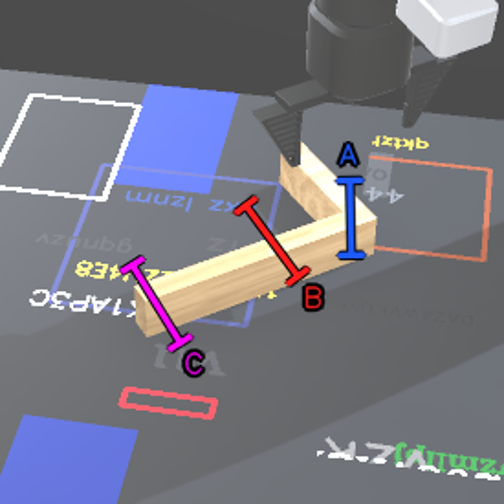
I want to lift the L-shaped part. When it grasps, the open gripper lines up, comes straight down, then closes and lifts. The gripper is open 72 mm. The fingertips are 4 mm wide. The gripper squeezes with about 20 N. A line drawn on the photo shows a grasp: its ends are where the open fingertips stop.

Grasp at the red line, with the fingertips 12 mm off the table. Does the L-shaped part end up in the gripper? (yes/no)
yes
